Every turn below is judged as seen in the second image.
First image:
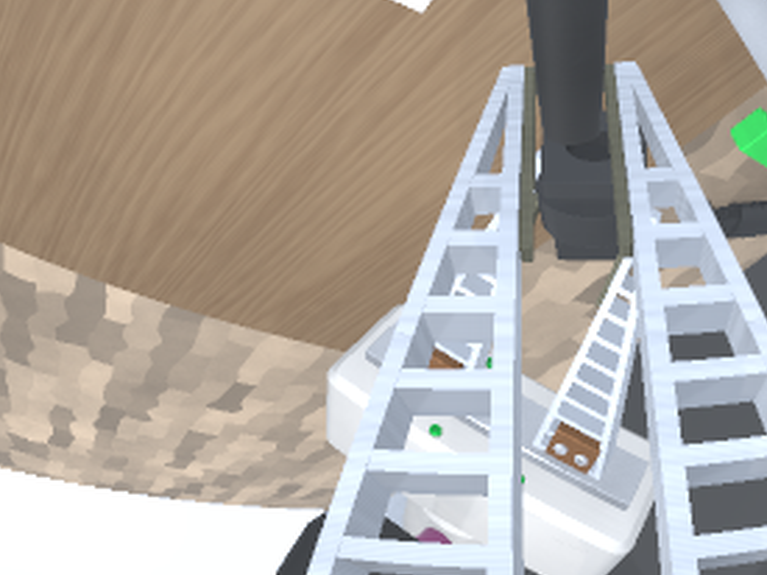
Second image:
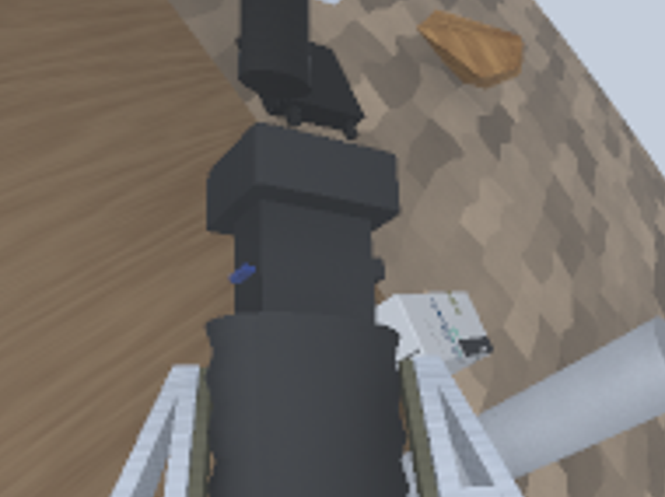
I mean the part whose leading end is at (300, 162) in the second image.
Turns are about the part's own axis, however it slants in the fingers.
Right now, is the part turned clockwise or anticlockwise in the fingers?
clockwise
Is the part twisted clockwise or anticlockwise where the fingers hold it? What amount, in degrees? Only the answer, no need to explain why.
clockwise, 29°
